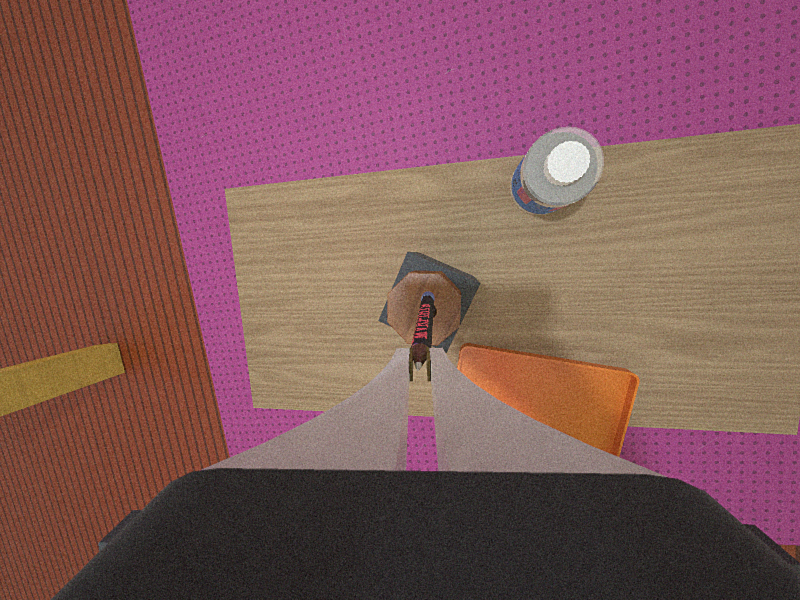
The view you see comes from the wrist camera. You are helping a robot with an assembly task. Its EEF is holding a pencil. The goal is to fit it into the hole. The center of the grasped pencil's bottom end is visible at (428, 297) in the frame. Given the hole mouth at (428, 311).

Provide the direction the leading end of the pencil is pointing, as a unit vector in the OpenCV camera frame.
[0.13, -0.25, 0.96]
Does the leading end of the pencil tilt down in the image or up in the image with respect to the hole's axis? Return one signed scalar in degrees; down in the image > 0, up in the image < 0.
-5.9
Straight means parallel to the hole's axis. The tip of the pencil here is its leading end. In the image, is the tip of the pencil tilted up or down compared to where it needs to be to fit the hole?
up
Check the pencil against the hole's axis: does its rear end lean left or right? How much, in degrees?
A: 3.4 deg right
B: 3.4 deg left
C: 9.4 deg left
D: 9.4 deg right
A
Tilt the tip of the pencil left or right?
Right
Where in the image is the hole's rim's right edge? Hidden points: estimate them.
(436, 311)
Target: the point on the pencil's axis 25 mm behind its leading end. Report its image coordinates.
(426, 305)
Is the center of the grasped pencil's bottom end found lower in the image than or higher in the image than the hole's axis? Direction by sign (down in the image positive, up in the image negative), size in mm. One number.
-12.5
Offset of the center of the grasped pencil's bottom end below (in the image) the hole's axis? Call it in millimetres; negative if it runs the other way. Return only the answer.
-12.5
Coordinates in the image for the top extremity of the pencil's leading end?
(428, 292)
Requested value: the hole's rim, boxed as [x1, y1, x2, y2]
[419, 303, 436, 319]
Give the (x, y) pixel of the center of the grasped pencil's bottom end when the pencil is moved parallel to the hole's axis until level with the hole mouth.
(428, 296)
